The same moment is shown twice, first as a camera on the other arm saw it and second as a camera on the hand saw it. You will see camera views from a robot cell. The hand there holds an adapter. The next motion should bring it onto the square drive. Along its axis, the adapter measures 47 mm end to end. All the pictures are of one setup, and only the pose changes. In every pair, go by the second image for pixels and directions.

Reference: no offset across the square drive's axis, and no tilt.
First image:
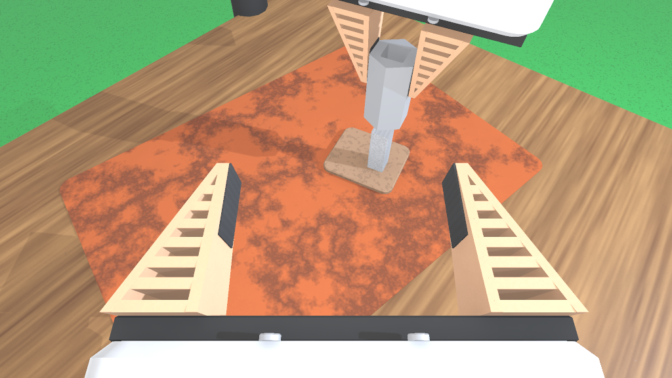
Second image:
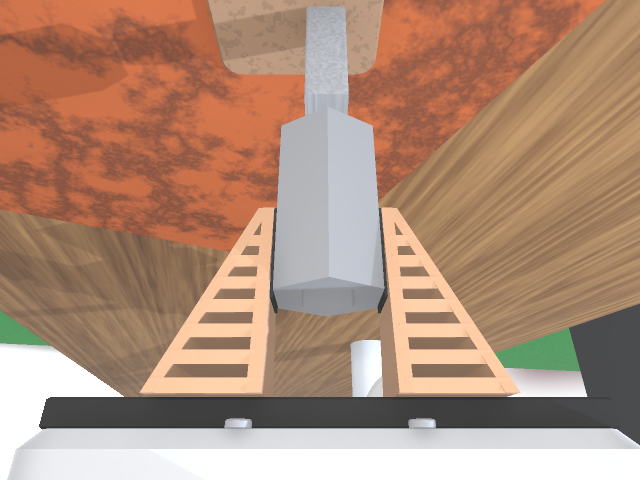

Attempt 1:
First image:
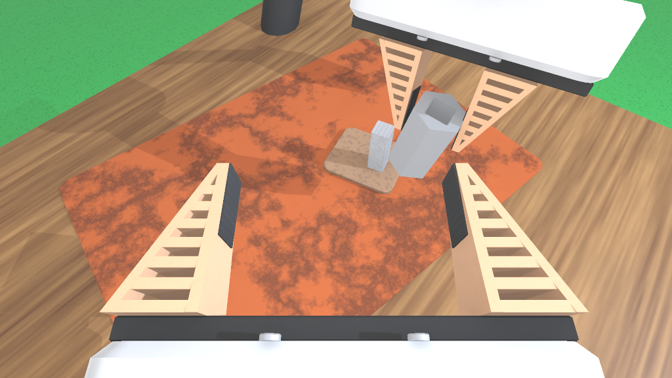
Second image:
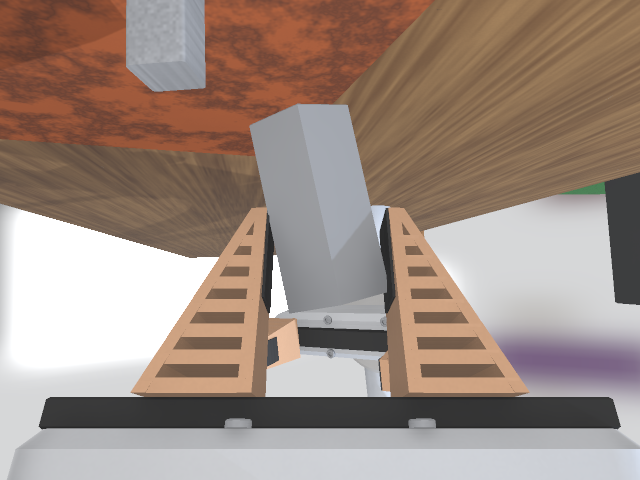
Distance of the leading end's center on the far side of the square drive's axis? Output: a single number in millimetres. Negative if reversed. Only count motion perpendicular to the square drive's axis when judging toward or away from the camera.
14
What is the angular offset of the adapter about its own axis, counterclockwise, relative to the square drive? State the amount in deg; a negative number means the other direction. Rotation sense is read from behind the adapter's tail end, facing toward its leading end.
-5
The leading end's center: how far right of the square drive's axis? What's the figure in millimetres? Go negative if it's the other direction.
30
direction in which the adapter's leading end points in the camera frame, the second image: [-0.21, -0.97, 0.06]
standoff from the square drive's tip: 4 mm

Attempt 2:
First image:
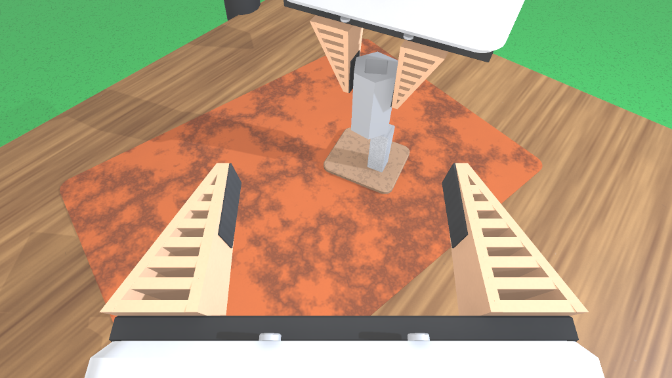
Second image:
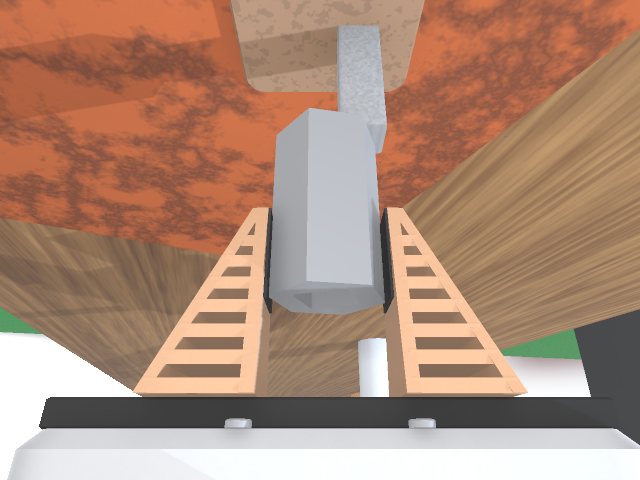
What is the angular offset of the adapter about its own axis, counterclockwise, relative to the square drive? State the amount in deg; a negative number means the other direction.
19
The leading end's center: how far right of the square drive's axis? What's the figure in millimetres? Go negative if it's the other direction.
-10
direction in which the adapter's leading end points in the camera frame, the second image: [0.00, -0.91, 0.42]
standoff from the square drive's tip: 0 mm

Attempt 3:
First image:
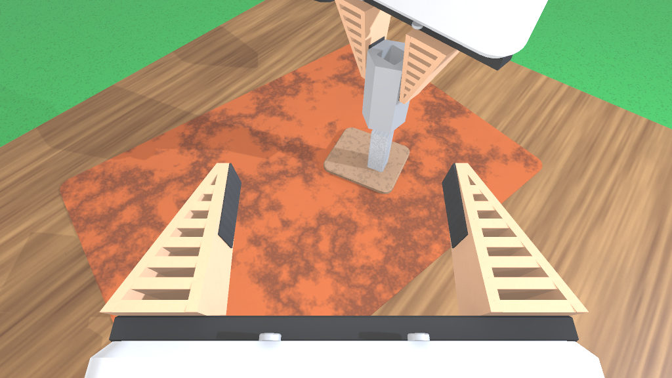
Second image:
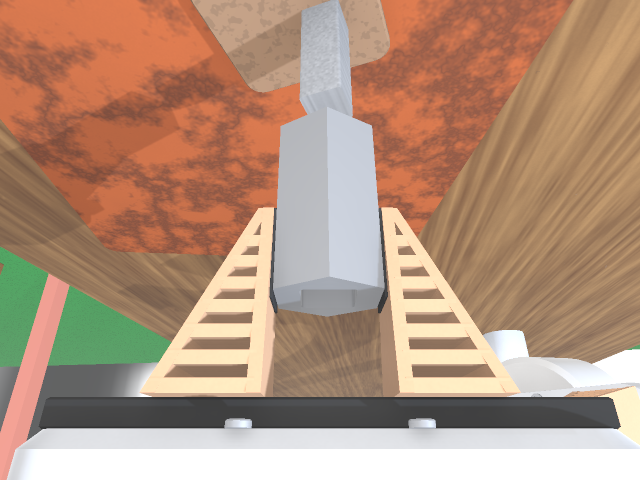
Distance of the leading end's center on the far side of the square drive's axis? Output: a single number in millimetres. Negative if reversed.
2
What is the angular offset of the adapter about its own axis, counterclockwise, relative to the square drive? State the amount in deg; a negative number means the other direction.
-20
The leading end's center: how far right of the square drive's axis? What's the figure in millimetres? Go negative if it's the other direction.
0
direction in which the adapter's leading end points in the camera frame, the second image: [0.00, -0.89, 0.45]
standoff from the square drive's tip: 12 mm

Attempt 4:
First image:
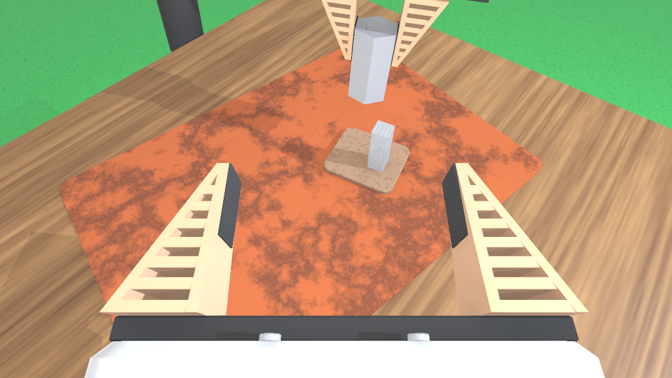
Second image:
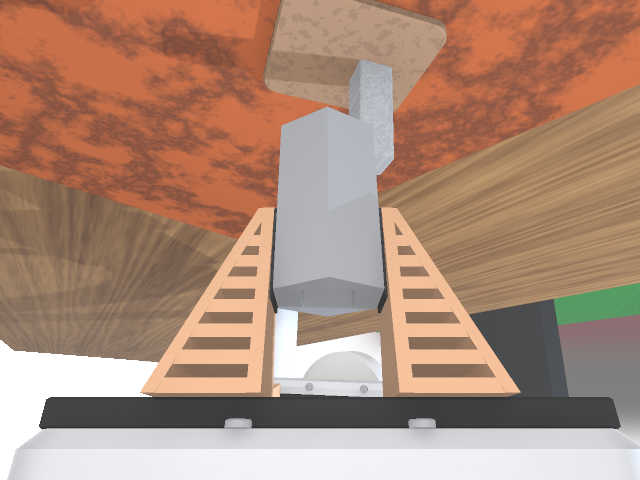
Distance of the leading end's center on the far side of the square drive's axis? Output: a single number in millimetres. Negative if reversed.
-26
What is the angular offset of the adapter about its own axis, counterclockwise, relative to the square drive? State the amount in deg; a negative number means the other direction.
16
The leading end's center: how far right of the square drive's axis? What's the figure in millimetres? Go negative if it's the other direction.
-14
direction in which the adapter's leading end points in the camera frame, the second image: [0.00, -0.89, 0.45]
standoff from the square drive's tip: 9 mm

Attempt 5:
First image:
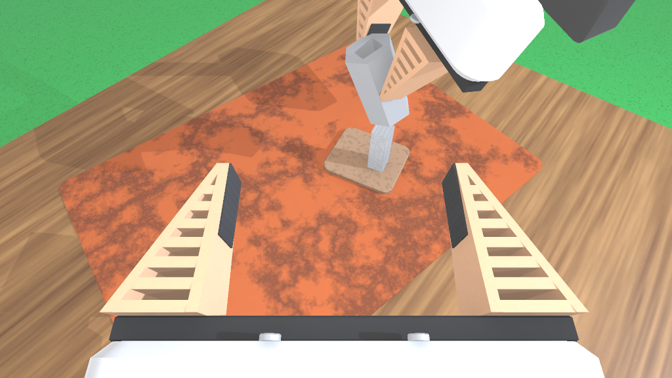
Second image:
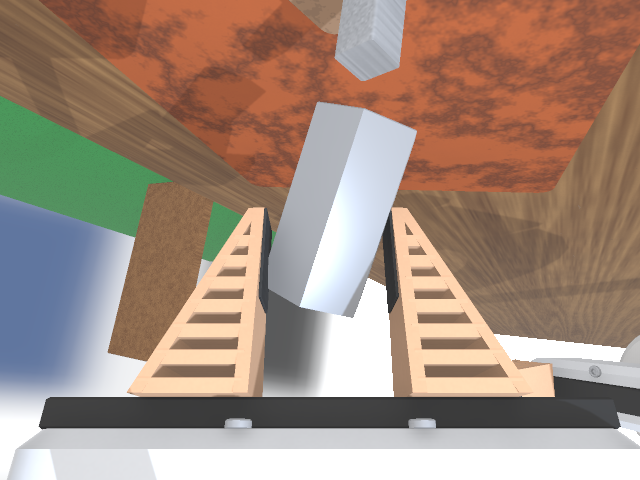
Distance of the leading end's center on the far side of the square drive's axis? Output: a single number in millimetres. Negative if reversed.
-1
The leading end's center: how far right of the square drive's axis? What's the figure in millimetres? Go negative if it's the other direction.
2
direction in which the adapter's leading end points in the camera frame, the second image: [0.31, -0.95, -0.11]
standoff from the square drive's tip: 18 mm
